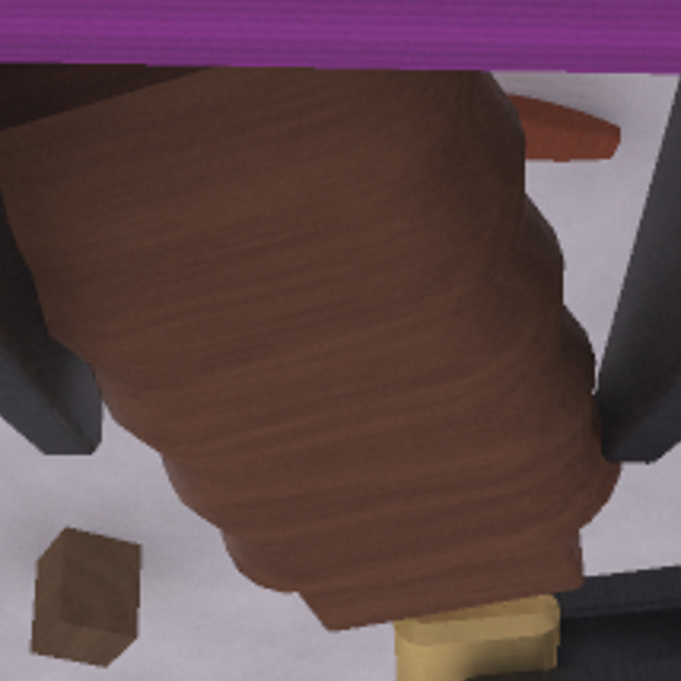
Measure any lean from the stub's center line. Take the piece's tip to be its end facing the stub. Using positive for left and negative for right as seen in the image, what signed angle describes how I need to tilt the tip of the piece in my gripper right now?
15°

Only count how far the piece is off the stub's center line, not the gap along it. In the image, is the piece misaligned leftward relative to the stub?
Yes

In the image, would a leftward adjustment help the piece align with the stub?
No

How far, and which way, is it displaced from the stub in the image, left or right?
3.4 mm left

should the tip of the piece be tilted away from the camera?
no

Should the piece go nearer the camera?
No

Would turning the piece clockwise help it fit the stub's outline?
No.

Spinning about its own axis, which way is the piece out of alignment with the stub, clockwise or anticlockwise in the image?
It's out clockwise.
